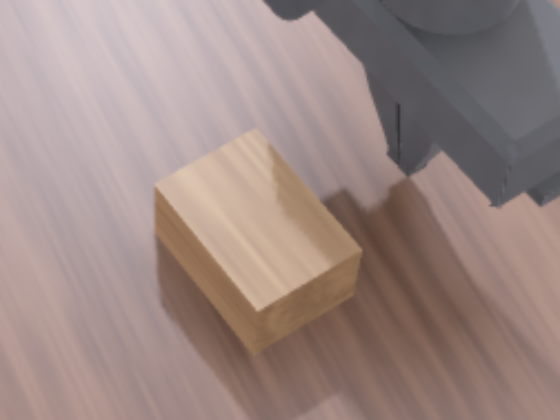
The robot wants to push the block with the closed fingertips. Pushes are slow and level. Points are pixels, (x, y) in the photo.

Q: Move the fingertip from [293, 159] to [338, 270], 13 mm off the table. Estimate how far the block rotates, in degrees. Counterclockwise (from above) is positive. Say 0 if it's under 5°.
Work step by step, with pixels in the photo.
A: In the photo, it goes mostly down.
The center of mass is at [254, 240].
The push's line passes right of the center of mass.
Pushing down, right of the center of mass, turns it clockwise.
Answer: -11
